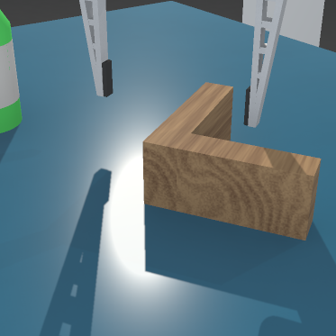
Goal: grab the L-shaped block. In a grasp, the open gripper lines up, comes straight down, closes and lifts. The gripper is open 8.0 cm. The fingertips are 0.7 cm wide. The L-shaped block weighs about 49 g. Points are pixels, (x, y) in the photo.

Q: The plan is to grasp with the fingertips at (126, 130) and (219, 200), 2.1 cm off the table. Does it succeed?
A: No.
